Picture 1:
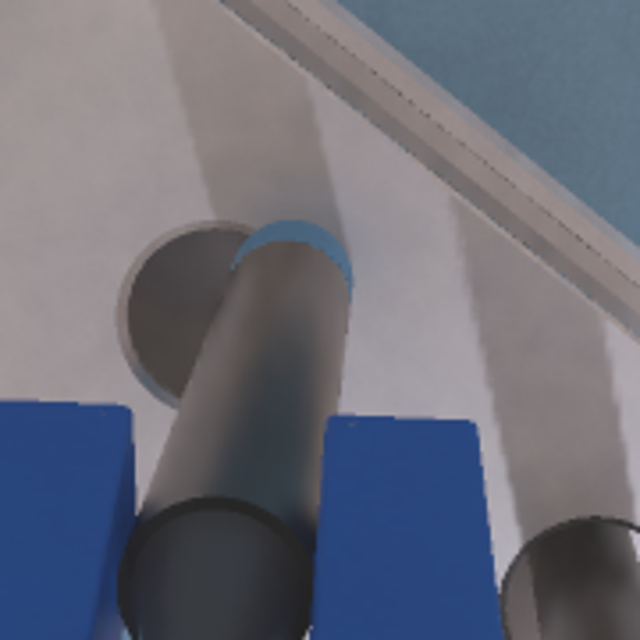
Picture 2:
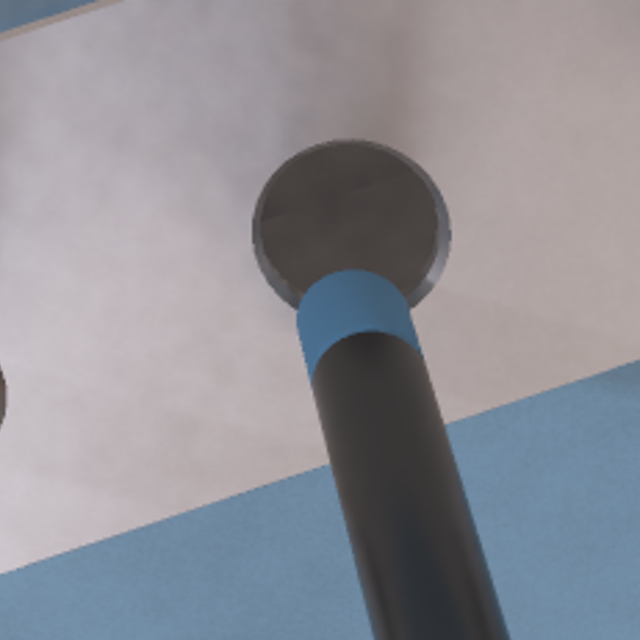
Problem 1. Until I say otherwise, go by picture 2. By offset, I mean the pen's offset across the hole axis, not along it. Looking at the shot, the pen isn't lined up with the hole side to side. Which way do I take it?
Right

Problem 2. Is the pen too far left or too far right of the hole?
left

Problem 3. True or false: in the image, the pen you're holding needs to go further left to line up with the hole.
False

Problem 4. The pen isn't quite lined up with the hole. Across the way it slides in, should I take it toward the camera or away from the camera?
toward
